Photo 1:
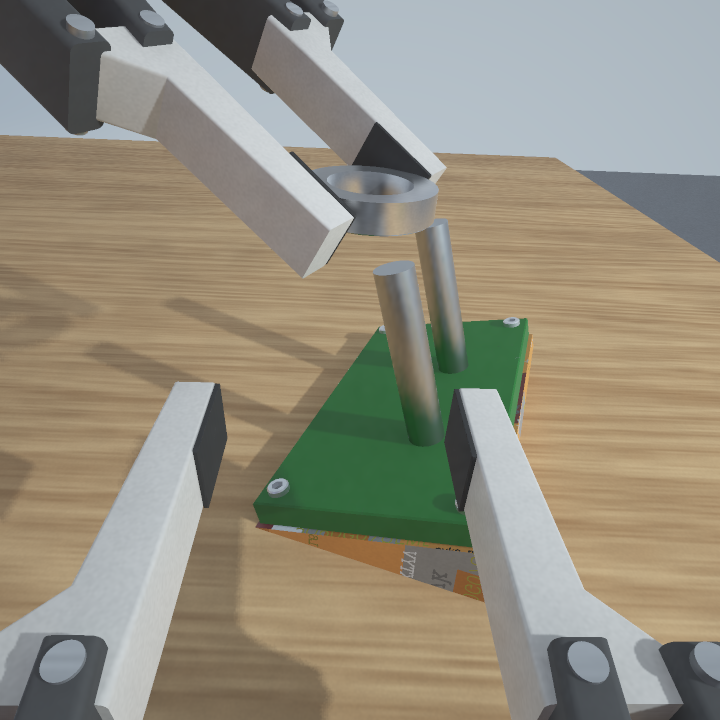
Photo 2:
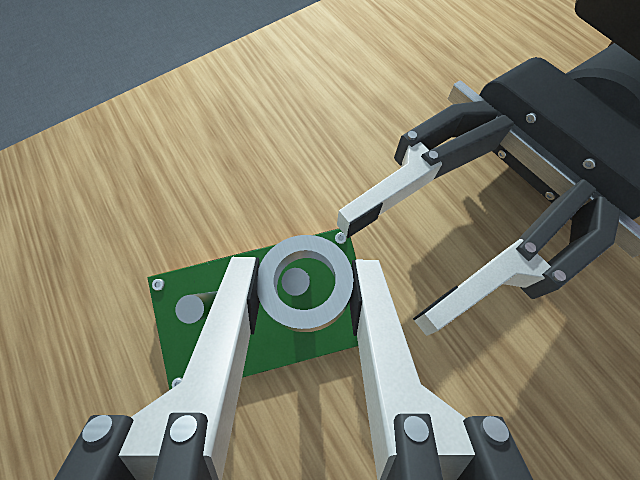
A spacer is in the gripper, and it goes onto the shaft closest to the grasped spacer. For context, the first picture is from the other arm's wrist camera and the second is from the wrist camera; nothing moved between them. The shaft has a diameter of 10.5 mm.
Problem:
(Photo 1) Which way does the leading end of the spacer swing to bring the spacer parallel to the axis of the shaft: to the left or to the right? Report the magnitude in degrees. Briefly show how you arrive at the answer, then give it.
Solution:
Leading end at (367, 213)
10 mm back along its center line: (371, 168)
If it were straight, that would be at (358, 168)
The difference has a component of 12.8 px to the right
At about 4.55 px/mm, that's 12.8 / 4.55 = 2.8 mm
Its rear end leans asin(2.8 / 10) = 16° that way, so its leading end points to the left
Final answer: 16° right
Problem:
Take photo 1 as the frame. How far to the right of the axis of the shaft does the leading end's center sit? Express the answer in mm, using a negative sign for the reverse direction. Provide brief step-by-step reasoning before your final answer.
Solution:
Leading end at (367, 213), shaft at (393, 267)
Gap along the axis ≈ 14.8 mm
Pushed straight on, it lands at (380, 274)
Its miss has a component of 13.9 px to the left
Scale that way ≈ 4.11 px/mm
Offset = 13.9 / 4.11 = 3.4 mm
Final answer: -3.4
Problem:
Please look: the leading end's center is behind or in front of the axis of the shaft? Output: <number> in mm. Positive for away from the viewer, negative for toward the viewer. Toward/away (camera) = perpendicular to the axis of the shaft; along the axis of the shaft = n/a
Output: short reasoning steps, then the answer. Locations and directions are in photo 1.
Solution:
Leading end at (367, 213), shaft at (393, 267)
Gap along the axis ≈ 14.8 mm
Pushed straight on, it lands at (380, 274)
Its miss has a component of 3.6 px toward the viewer
Scale that way ≈ 1.21 px/mm
Offset = 3.6 / 1.21 = 3.0 mm
Final answer: -3.0
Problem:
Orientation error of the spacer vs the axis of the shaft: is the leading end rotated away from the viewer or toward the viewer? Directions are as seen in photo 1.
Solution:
away
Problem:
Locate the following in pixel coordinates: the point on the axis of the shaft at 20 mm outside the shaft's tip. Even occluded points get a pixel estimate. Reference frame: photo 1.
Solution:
(377, 185)
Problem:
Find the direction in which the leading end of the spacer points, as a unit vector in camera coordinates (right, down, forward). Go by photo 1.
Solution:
[-0.07, 0.84, 0.54]
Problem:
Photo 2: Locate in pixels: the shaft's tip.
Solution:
(295, 281)
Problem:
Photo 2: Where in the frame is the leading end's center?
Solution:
(306, 285)
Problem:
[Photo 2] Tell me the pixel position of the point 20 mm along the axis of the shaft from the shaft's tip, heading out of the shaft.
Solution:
(292, 282)
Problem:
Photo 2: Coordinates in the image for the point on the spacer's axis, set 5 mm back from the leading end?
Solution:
(305, 280)
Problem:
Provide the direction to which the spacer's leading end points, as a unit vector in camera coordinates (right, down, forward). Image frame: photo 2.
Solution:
[0.04, 0.41, 0.91]
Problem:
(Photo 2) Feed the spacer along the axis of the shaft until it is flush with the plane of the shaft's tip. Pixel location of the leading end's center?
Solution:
(307, 284)
